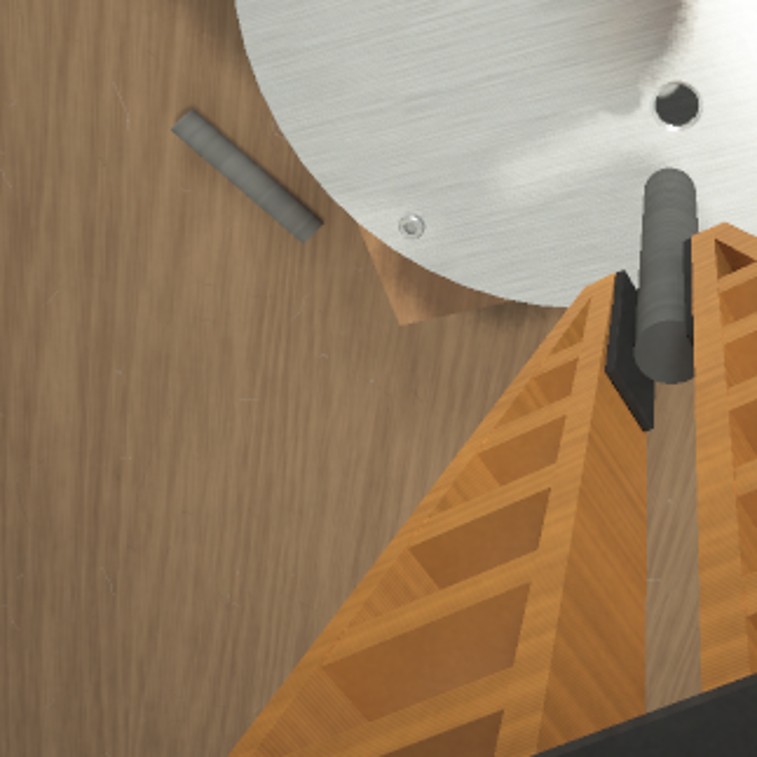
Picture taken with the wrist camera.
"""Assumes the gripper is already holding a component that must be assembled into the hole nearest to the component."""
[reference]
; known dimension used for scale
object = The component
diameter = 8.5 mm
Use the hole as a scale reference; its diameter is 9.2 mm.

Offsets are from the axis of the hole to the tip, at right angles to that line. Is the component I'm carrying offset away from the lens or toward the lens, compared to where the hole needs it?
It's offset away from the lens.

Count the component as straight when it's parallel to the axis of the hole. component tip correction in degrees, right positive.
2

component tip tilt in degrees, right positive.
-2

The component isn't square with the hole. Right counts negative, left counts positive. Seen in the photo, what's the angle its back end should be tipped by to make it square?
2°
